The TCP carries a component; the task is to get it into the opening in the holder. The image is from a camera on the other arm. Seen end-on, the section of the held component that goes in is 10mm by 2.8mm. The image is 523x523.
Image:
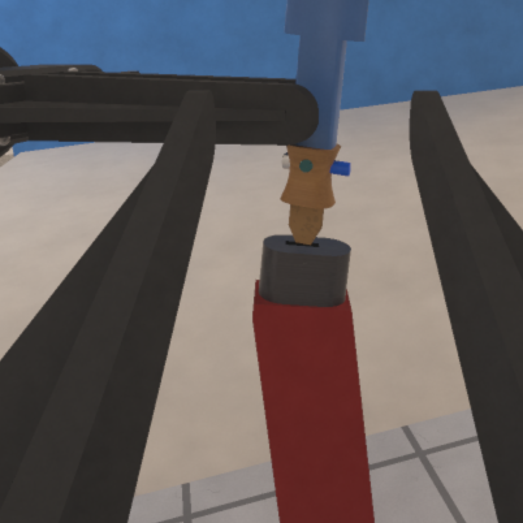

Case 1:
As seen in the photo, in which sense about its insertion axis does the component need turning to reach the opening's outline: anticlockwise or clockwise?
anticlockwise
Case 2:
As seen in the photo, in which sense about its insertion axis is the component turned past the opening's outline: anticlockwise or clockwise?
clockwise
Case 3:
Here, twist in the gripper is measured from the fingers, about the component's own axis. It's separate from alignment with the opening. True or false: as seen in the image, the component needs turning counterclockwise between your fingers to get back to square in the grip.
False
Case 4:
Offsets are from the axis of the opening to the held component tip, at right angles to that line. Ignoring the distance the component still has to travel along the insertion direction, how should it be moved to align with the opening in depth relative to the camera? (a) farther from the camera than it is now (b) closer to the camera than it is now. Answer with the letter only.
a
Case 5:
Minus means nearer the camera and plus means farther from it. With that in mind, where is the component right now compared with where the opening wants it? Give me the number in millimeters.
-3.8 mm
